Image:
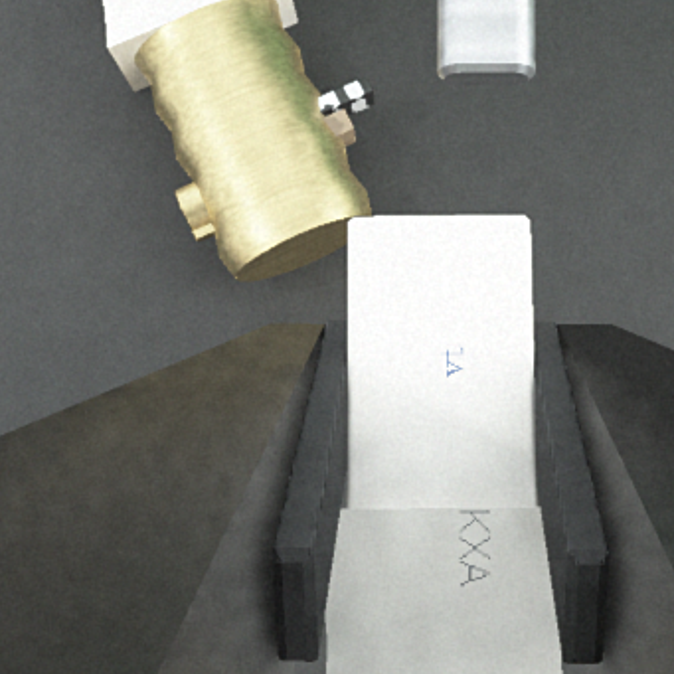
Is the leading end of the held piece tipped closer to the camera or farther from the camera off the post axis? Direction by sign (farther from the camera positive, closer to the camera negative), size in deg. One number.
0
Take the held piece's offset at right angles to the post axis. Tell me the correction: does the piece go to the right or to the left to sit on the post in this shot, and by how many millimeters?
To the right, 3.1 millimeters
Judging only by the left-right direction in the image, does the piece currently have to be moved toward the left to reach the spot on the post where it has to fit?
No
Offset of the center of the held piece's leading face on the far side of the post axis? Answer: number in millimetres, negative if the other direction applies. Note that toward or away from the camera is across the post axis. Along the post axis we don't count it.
0.2
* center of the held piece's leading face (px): (438,232)
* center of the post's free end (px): (486,79)
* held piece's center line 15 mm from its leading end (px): (441,467)
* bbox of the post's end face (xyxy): [445, 72, 528, 85]
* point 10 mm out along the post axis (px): (487,225)
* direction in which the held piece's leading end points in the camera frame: [-0.01, -0.98, 0.21]
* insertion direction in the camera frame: [0.01, -0.98, 0.22]
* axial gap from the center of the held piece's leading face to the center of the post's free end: 10.4 mm
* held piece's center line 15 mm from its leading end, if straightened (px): (438,467)
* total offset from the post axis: 3.1 mm
